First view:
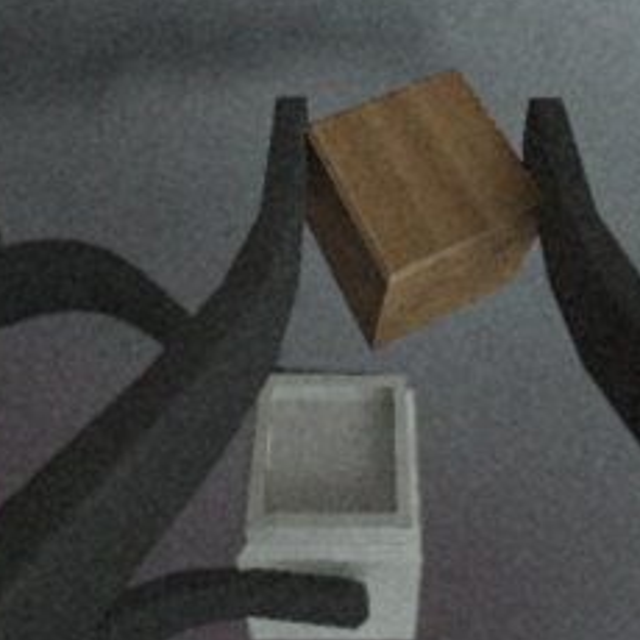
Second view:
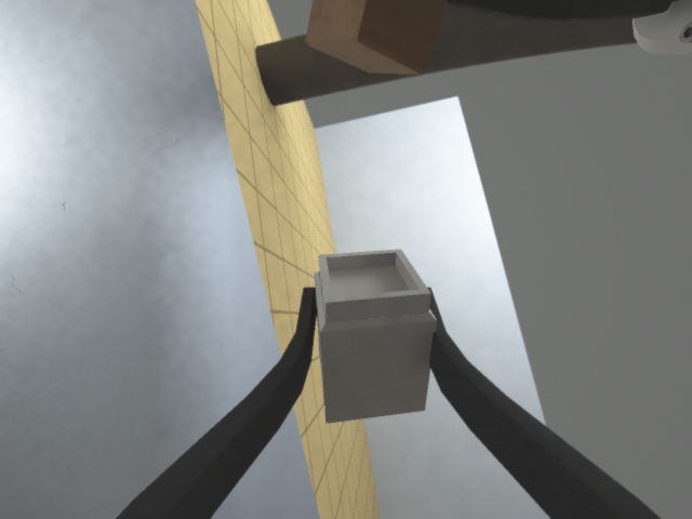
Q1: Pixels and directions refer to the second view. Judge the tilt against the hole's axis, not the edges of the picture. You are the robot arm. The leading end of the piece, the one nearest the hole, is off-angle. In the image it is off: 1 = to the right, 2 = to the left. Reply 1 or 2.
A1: 2
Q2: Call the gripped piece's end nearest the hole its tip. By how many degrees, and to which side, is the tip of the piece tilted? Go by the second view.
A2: 15° to the left
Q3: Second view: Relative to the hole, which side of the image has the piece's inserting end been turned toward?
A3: Left
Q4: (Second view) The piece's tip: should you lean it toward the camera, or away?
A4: away
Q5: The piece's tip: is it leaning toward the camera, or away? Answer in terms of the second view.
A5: toward
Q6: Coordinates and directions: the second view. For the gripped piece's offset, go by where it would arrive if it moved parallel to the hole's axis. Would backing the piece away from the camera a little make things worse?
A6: Yes
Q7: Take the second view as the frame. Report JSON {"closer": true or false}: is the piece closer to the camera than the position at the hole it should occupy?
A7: {"closer": false}
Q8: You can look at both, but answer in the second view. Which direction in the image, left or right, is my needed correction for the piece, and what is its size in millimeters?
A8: Right, 2 mm
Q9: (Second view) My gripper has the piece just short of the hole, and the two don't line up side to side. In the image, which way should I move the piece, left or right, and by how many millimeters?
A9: Right, 2 mm
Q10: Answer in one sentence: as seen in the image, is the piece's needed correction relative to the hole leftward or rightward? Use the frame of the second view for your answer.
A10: Its needed correction is rightward.
